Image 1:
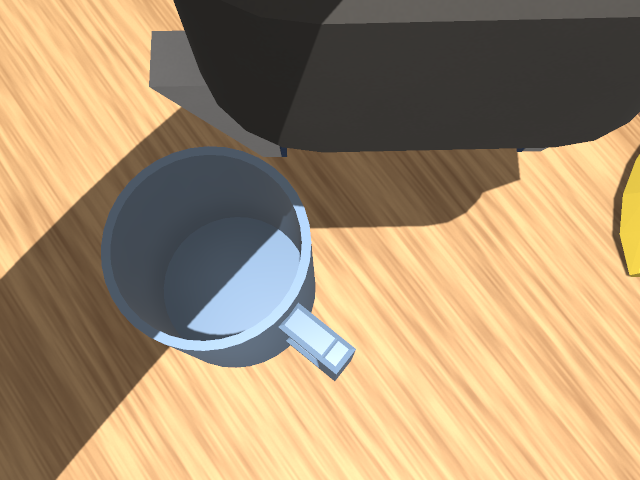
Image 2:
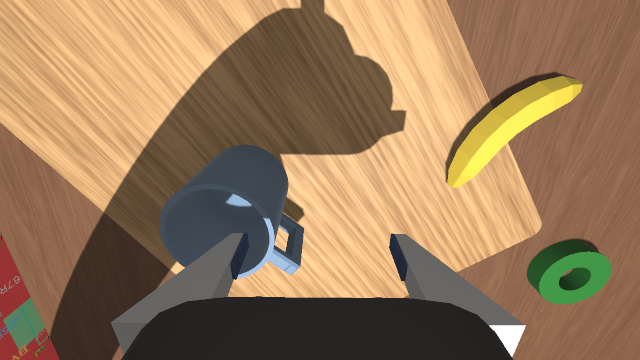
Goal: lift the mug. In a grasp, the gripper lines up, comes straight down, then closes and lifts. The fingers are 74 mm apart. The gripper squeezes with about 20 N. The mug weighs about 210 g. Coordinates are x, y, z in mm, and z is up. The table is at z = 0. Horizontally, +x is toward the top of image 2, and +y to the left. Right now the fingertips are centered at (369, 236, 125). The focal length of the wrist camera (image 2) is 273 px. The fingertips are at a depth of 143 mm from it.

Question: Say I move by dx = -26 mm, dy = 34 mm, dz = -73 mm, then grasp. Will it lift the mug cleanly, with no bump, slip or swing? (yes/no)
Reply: yes

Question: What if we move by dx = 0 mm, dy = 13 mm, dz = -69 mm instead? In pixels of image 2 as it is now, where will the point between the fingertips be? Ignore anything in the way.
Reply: (302, 185)

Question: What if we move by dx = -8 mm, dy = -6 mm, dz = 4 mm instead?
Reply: (330, 257)

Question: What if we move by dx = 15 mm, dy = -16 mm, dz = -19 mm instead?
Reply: (346, 198)

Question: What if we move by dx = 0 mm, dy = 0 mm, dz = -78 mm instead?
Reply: (319, 180)

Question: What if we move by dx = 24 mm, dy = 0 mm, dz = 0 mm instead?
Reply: (319, 198)

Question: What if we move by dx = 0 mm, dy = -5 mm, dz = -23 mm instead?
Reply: (327, 217)

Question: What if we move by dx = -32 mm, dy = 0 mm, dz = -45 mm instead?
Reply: (319, 239)

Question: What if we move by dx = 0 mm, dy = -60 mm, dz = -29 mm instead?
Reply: (416, 212)
